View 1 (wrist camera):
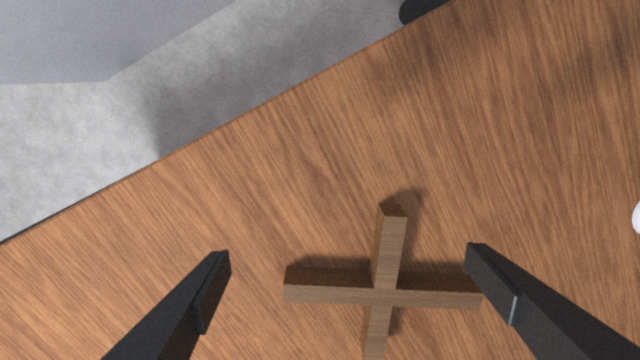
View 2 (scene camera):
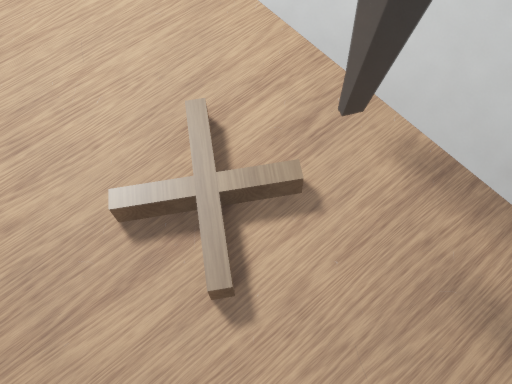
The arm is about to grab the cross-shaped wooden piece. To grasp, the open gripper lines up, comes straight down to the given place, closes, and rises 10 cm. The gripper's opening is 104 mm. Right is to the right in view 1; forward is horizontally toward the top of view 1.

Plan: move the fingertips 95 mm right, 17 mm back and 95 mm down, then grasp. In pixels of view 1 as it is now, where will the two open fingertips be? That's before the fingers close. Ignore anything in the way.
(391, 207) and (526, 202)

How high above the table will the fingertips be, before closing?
8 mm

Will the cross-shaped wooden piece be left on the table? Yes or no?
Yes
